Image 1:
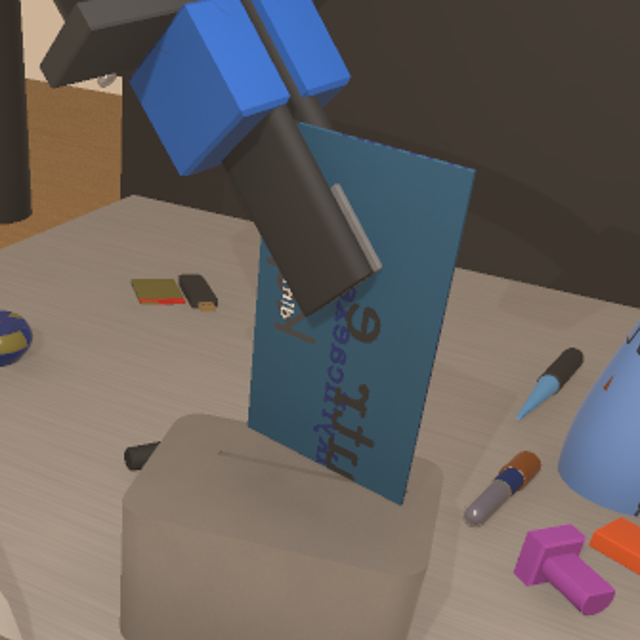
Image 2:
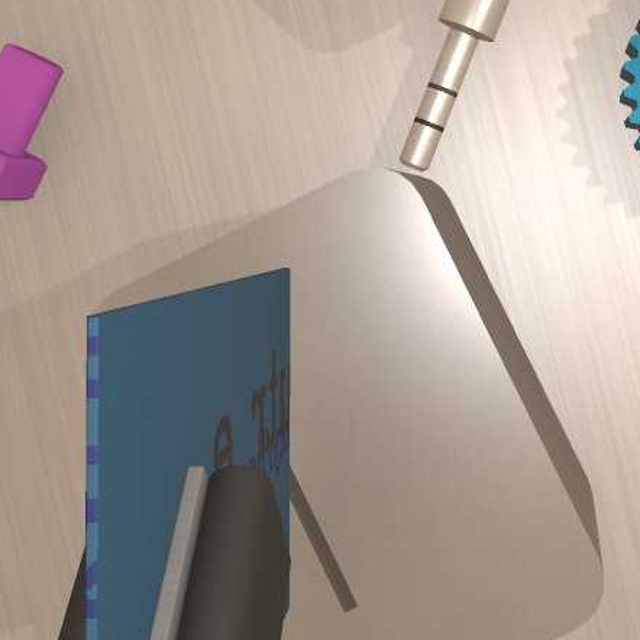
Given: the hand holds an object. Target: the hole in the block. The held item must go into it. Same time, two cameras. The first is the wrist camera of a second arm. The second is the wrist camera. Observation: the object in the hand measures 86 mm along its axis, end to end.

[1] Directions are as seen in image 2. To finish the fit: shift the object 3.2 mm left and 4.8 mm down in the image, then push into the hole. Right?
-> No. Tilt the object's rear end 5° left, pivoting on its tip. Turn it 26° counterclockwise, as seen from its rear end. Then make that move, and guide it straight in.
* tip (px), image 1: (320, 464)
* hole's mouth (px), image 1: (311, 472)
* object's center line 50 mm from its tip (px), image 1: (344, 296)
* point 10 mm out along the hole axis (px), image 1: (316, 441)
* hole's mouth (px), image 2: (277, 457)
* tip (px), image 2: (287, 436)
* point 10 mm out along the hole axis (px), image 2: (260, 472)
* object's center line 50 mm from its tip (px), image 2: (209, 531)
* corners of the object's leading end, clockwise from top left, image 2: (284, 276), (290, 276), (289, 598), (284, 598)
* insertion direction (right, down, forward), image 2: [0.09, 0.00, 1.00]
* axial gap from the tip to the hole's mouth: 6.1 mm
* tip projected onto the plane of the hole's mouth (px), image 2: (296, 428)
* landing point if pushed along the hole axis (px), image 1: (317, 482)

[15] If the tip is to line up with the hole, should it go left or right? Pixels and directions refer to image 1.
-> left

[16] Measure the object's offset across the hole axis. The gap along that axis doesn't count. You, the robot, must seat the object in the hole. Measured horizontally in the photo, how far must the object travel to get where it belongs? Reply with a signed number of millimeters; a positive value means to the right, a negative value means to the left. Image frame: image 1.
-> -2.3 mm

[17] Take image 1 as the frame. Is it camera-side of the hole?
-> Yes.

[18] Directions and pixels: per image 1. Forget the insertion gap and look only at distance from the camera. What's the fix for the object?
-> Move it away from the camera.
